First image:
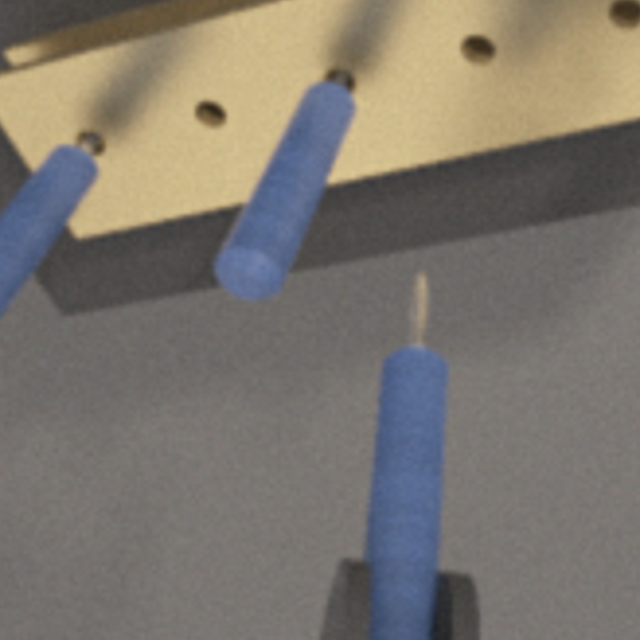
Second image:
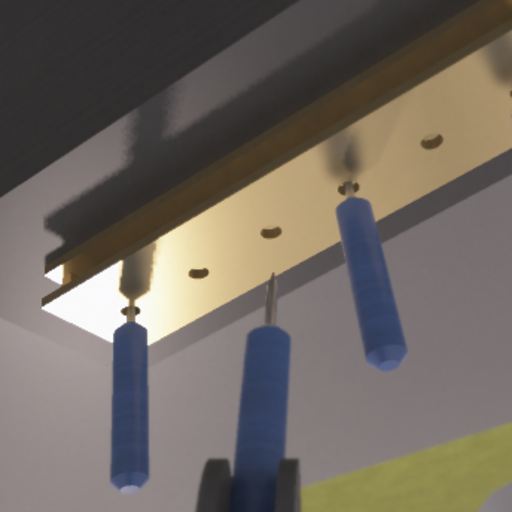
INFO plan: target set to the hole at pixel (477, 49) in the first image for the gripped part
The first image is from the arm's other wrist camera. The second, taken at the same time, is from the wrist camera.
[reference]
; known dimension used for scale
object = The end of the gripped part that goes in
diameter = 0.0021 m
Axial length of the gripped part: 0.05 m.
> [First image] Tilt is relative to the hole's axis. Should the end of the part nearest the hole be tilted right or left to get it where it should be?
right
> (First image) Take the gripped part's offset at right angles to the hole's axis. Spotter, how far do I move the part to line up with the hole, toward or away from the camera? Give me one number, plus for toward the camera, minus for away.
+18.9 mm
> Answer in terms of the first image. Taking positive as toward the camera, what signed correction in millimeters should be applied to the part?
+18.9 mm
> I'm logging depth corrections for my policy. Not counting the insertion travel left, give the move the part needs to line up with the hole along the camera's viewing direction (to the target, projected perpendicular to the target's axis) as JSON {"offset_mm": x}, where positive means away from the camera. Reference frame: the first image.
{"offset_mm": -18.9}
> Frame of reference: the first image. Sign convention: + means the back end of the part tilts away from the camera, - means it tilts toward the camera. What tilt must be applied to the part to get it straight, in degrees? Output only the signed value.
-5
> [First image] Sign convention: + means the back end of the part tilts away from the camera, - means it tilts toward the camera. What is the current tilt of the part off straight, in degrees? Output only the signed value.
+5
